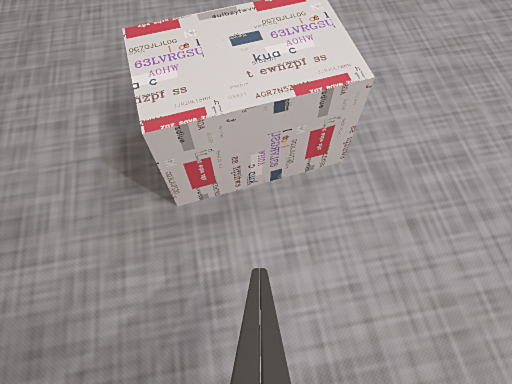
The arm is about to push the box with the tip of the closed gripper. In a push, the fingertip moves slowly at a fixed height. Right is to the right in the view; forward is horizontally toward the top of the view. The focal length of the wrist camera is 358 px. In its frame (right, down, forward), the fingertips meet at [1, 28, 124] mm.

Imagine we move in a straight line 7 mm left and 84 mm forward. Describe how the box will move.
It slides along with almost no turn.

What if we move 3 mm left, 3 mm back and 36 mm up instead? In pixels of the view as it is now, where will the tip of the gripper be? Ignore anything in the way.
[246, 250]

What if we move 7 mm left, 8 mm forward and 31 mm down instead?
[244, 273]

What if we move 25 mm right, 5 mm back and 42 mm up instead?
[366, 251]

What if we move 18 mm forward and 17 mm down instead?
[259, 240]

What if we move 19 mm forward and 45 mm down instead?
[259, 259]

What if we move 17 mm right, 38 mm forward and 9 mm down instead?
[298, 188]

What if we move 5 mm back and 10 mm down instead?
[259, 294]

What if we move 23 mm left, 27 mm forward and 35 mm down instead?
[210, 236]
